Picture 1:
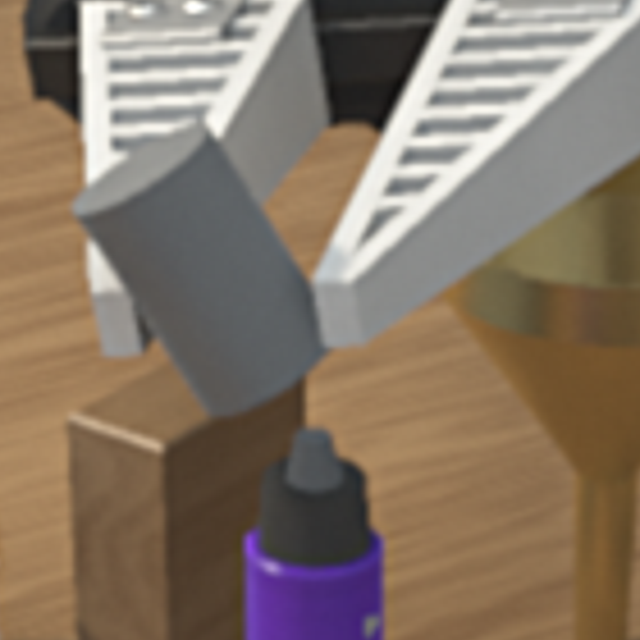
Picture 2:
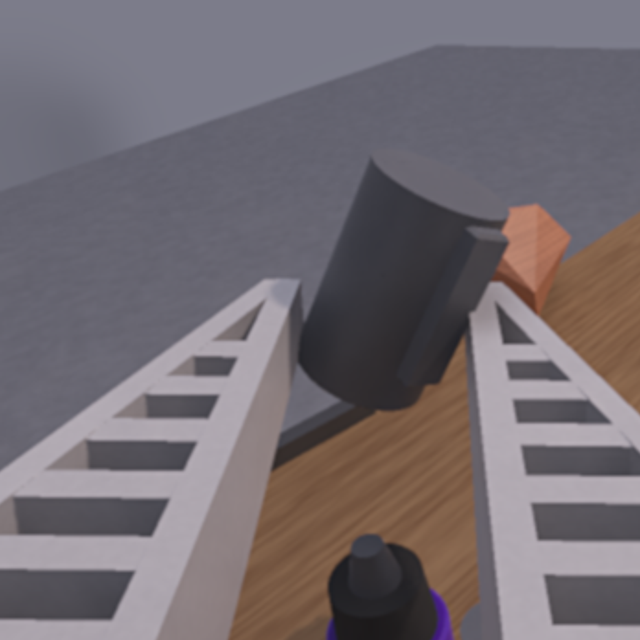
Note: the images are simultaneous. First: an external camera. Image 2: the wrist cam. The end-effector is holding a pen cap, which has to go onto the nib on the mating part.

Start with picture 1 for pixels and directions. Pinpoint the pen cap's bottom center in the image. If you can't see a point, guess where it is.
[273, 371]
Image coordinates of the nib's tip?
[314, 434]
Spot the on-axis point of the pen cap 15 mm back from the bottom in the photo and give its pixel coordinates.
[205, 267]
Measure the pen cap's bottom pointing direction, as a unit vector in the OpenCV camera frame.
[0.49, 0.78, 0.40]
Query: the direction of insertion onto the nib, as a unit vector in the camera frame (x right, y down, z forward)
[-0.04, 0.87, 0.50]
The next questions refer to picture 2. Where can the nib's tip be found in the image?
[367, 545]
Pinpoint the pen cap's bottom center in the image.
[358, 370]
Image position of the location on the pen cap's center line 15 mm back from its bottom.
[399, 278]
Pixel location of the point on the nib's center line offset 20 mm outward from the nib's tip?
[335, 421]
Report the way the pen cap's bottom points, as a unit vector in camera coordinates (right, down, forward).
[-0.39, 0.82, 0.41]
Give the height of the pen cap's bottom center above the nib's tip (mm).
16.4
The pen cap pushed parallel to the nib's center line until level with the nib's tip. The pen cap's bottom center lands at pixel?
[379, 463]
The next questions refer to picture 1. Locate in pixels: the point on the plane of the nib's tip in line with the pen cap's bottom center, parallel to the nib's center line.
[275, 494]
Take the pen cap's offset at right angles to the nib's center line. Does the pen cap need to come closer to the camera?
No.
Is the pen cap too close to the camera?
Yes.
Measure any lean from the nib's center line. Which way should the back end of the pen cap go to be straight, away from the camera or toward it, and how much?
Toward the camera, 6 degrees.
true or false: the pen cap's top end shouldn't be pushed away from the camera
true
